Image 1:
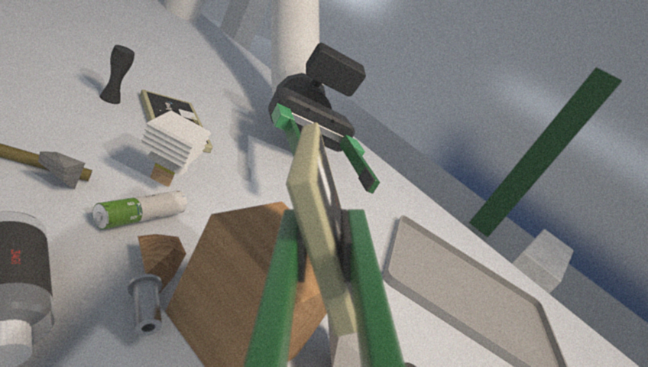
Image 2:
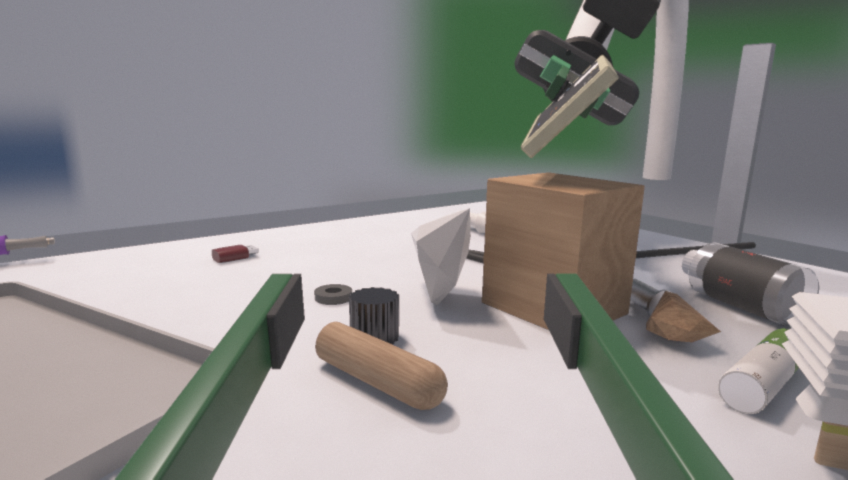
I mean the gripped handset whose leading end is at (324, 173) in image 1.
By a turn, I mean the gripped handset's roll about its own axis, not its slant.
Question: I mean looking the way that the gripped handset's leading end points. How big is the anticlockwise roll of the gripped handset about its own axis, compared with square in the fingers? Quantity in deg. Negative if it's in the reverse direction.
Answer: 15.4

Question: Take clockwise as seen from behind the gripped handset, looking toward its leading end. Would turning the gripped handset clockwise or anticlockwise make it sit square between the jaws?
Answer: clockwise

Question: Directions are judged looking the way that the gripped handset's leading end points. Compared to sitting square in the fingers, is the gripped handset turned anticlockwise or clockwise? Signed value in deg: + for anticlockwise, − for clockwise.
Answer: 15.4

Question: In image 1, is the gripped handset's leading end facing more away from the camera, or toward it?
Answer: away
